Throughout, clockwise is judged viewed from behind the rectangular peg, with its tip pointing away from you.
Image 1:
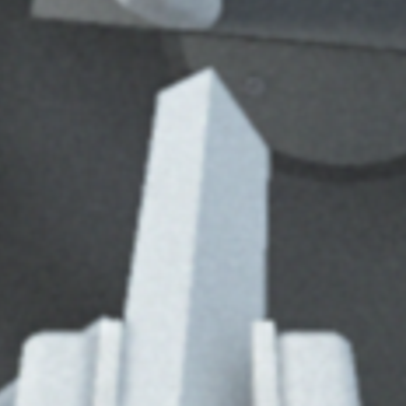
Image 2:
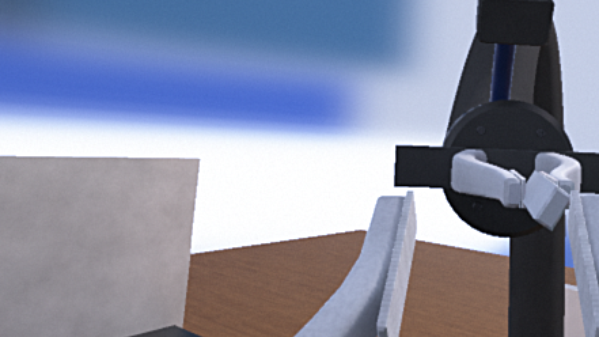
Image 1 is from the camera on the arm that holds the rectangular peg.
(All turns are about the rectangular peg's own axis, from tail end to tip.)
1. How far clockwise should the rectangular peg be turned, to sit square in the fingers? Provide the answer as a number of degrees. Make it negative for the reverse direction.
31.5

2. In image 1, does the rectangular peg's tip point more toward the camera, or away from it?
away

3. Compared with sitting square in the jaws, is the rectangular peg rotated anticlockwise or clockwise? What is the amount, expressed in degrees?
anticlockwise, 31.5°

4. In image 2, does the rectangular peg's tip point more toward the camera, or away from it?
toward
